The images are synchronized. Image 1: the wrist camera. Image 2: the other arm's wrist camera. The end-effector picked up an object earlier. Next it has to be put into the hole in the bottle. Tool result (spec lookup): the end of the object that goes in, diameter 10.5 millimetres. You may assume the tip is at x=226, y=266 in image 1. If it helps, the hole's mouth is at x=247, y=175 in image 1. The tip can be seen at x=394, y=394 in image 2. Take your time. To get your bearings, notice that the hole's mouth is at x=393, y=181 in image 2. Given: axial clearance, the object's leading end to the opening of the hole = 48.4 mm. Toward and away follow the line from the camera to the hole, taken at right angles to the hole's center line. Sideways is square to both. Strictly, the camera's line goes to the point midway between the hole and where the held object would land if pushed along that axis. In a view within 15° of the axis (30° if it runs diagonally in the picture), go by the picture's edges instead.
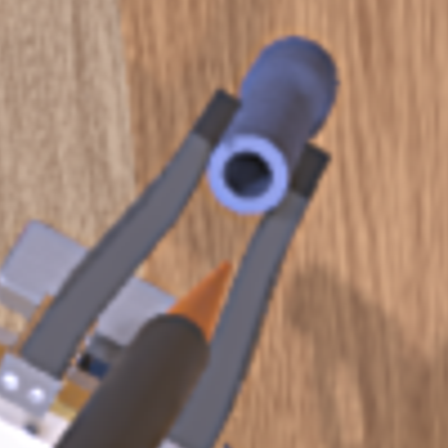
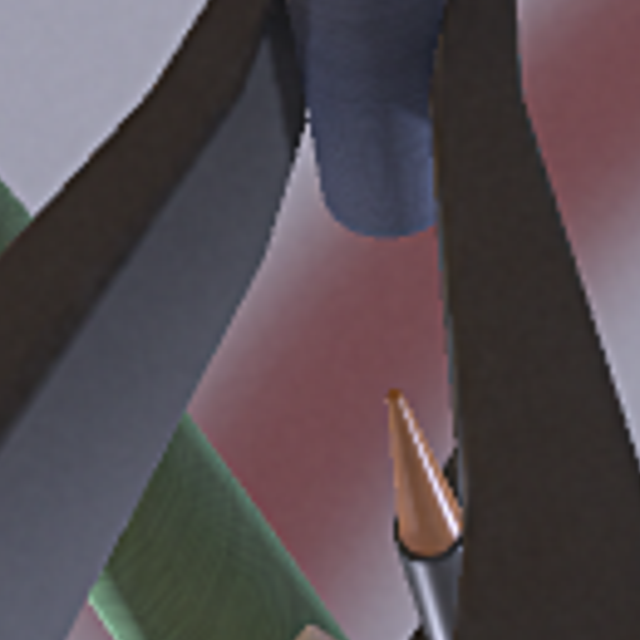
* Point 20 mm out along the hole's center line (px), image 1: x=231, y=206
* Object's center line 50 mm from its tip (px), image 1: x=158, y=370
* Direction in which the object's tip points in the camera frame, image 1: [0.19, -0.45, 0.87]
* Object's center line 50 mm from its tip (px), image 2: x=438, y=551
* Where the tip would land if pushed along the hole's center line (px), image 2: x=360, y=175
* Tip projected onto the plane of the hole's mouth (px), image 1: x=266, y=181
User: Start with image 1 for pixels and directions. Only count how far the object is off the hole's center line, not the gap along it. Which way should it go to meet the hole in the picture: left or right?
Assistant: Left
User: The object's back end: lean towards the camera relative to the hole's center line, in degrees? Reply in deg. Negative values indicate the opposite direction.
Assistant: 2
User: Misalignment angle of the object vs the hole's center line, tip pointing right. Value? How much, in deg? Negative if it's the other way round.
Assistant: 3
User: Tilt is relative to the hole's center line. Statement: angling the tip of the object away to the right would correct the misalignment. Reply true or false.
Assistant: false
